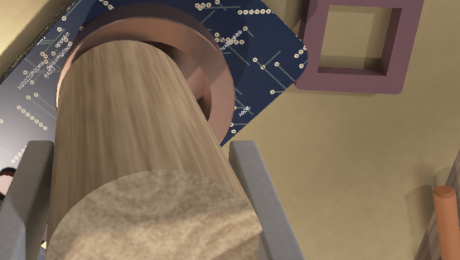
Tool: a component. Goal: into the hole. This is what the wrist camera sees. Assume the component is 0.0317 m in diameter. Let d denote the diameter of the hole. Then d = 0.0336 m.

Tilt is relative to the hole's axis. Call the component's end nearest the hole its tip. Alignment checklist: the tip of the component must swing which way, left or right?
right

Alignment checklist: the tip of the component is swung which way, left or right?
left

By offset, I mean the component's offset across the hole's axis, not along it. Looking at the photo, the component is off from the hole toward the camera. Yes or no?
Yes

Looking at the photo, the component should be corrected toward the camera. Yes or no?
No

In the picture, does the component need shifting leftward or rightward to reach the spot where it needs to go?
It needs shifting rightward.
